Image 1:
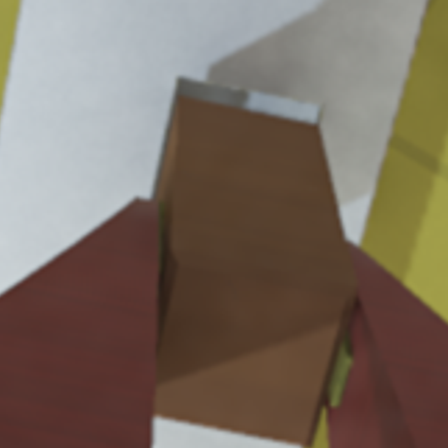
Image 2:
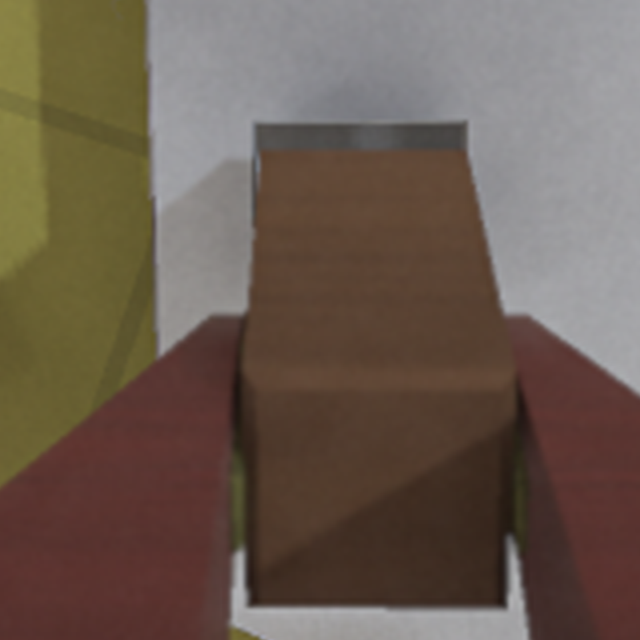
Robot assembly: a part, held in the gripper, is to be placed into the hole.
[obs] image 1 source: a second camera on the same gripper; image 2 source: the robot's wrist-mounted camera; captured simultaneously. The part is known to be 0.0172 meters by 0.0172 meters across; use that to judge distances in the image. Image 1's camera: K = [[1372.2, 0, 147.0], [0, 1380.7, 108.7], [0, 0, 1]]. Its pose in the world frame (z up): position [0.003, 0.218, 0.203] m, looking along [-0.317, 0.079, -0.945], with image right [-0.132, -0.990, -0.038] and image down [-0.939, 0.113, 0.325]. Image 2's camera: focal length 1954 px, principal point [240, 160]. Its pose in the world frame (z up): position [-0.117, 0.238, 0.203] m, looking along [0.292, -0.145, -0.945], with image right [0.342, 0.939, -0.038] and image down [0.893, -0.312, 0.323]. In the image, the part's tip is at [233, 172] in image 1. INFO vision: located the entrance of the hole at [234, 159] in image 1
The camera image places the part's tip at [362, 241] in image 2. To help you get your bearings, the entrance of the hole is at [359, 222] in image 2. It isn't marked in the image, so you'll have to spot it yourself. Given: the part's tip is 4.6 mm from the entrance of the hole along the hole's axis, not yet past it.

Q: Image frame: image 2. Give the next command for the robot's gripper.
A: It's lined up and straight, so push it straight in.
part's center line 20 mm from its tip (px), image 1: [236, 241]
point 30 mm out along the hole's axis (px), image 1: [240, 263]
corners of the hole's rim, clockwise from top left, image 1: [178, 77], [322, 107], [287, 238], [149, 210]
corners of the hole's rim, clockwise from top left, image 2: [255, 124], [464, 124], [460, 317], [257, 316]
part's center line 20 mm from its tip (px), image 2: [368, 337]
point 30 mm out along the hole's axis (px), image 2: [367, 367]
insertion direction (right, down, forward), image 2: [0.04, -0.32, 0.95]
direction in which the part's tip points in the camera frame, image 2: [0.04, -0.32, 0.95]
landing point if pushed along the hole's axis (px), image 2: [361, 222]
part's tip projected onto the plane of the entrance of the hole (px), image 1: [232, 159]
